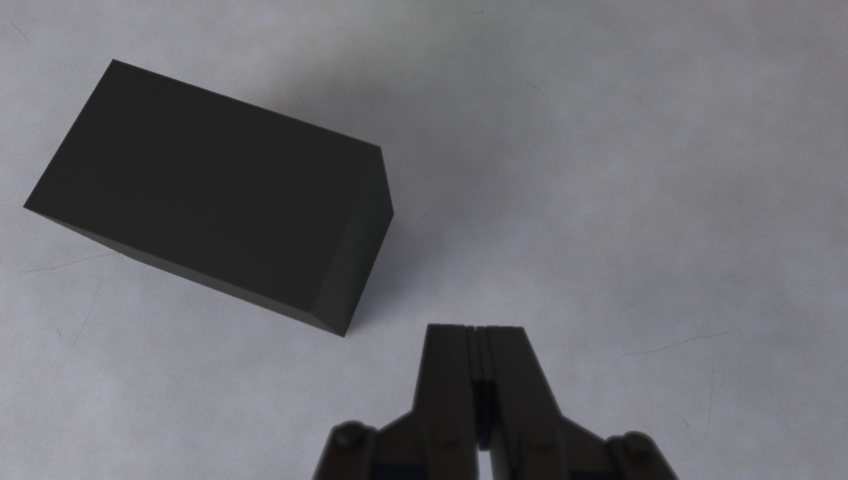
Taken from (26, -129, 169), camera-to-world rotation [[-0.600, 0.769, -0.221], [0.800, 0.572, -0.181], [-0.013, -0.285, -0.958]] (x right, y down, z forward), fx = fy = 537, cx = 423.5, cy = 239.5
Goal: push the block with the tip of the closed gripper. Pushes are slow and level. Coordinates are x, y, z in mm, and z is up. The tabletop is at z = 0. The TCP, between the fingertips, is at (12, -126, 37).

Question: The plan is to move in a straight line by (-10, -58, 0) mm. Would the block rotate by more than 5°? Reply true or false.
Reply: true

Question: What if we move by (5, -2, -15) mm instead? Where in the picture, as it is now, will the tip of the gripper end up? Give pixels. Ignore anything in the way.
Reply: (454, 372)

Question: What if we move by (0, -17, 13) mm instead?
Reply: (415, 306)

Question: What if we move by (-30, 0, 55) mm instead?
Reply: (613, 173)
